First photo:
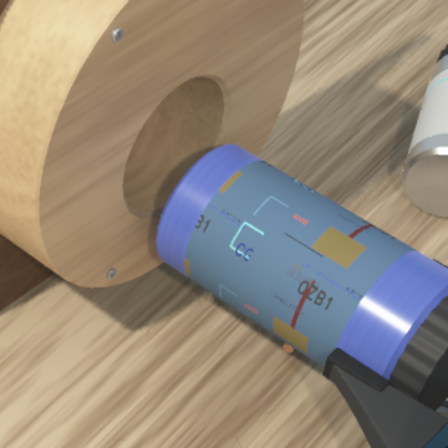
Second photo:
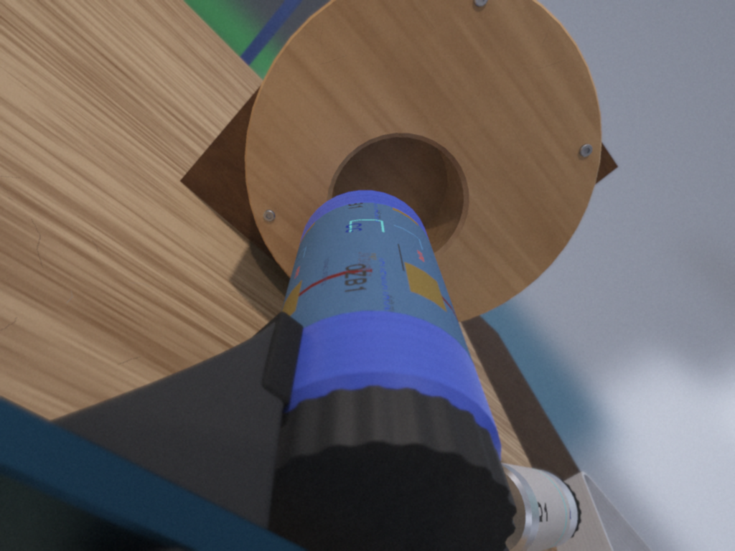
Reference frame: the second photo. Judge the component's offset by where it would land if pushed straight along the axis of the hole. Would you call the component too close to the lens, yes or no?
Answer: No
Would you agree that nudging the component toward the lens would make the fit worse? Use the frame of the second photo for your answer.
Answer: No
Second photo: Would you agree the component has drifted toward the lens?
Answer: No
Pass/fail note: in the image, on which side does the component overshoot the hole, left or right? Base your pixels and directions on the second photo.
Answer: Left
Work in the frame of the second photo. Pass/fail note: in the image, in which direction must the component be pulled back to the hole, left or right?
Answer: Right
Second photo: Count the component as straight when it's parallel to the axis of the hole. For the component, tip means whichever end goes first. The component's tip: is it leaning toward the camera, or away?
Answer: toward
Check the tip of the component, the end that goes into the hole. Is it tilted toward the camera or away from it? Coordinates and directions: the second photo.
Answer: Toward the camera
